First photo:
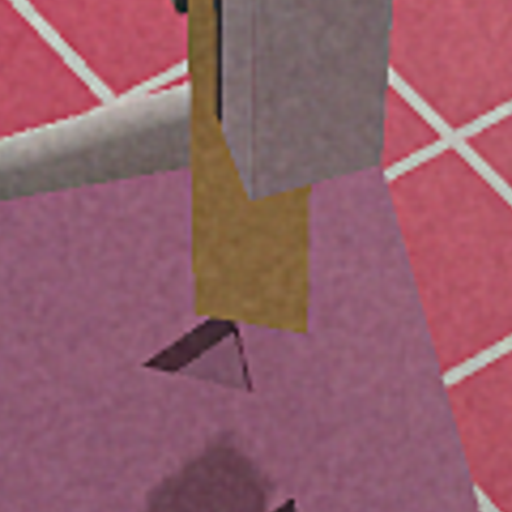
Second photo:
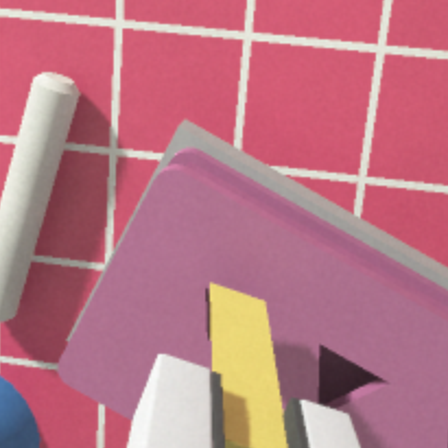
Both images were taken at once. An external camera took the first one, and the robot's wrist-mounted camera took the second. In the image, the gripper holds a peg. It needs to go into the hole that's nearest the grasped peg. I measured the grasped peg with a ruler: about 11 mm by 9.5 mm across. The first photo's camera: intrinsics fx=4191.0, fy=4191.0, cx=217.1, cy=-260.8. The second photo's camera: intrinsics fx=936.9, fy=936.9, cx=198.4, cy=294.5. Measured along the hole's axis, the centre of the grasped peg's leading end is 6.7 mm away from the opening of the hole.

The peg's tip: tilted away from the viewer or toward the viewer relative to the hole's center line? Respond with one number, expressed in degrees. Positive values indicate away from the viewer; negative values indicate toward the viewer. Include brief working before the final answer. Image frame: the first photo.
If it were straight, the peg would be seen about 41° from end-on
It's seen about 32° from end-on
Its rear end leans 41 - 32 = 9° toward the viewer, so its tip points away from the viewer
So: +9
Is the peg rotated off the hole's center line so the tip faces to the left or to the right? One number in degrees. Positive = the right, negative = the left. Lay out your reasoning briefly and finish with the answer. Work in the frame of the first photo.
Tip at (257, 297)
10 mm back along its center line: (257, 240)
If it were straight, that would be at (251, 227)
The difference has a component of 5.0 px to the right
At about 10.7 px/mm, that's 5.0 / 10.7 = 0.5 mm
Its rear end leans asin(0.5 / 10) = 3° that way, so its tip points to the left
So: -3
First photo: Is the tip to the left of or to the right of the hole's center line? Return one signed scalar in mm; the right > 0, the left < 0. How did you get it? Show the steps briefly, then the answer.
Tip at (257, 297), hole at (208, 353)
Gap along the axis ≈ 6.7 mm
Pushed straight in, it lands at (261, 343)
Its miss has a component of 53.9 px to the right
Scale that way ≈ 10.4 px/mm
Offset = 53.9 / 10.4 = 5.2 mm
So: +5.2
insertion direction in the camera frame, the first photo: [0.07, 0.75, 0.66]
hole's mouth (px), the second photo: (223, 314)
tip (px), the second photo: (231, 305)
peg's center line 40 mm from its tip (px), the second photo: (240, 417)
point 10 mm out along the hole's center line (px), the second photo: (215, 334)
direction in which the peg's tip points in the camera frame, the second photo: [0.00, -0.40, 0.92]
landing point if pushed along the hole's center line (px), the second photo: (235, 293)
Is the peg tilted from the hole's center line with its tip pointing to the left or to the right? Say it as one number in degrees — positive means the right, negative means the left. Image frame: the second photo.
-10
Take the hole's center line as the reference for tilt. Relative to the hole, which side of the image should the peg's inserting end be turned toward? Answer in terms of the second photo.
Right
